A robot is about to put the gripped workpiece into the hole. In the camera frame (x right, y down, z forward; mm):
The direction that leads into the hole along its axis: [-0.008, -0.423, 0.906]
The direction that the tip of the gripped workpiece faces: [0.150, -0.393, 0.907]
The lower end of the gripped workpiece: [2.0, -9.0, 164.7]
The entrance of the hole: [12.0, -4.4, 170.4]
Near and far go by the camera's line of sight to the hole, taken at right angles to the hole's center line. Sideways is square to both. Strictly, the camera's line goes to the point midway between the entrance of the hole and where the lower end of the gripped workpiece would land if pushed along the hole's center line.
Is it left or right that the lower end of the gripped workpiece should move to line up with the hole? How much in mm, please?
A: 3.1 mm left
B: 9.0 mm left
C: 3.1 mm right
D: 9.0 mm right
D

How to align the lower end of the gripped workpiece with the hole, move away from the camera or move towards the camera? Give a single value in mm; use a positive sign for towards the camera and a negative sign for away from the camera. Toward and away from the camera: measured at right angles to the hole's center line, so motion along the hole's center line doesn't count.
-7.8

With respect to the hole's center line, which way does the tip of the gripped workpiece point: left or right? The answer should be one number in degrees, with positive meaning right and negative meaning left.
9
